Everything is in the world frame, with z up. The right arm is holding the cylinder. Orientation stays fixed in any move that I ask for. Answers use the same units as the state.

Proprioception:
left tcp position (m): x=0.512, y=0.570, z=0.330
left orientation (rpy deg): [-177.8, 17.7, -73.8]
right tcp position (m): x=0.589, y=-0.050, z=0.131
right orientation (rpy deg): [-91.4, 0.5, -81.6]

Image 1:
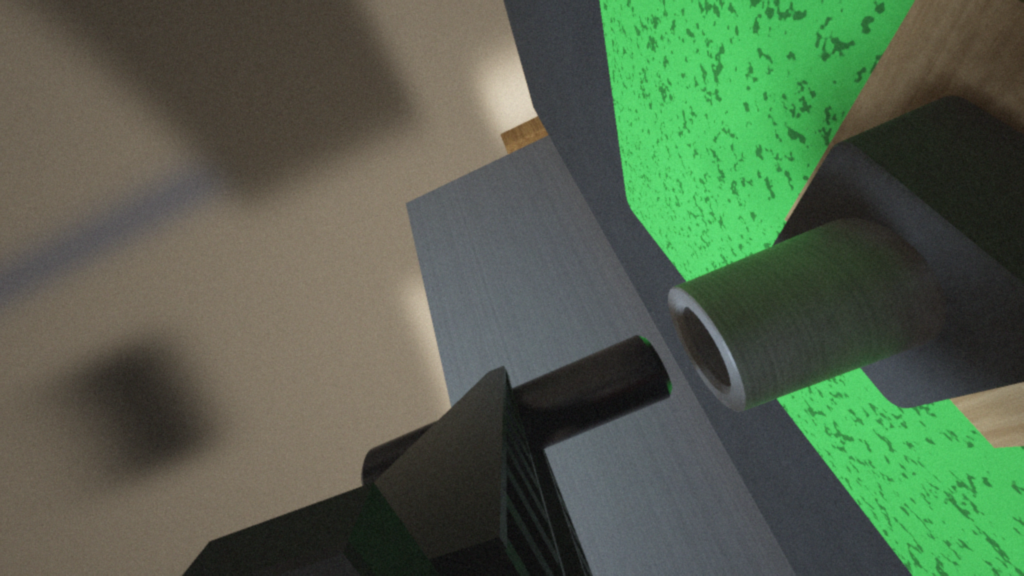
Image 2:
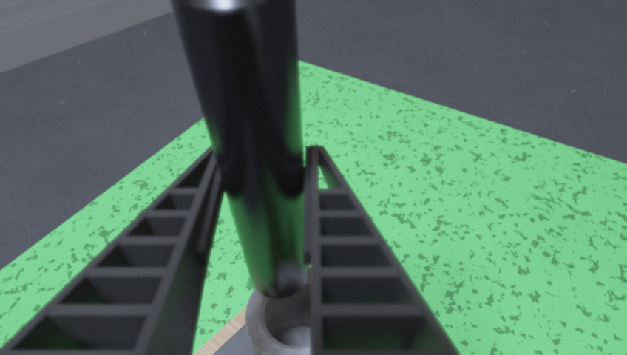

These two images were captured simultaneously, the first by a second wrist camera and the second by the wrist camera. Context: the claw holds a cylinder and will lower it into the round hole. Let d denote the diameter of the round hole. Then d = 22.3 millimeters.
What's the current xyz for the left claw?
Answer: x=0.512, y=0.570, z=0.330
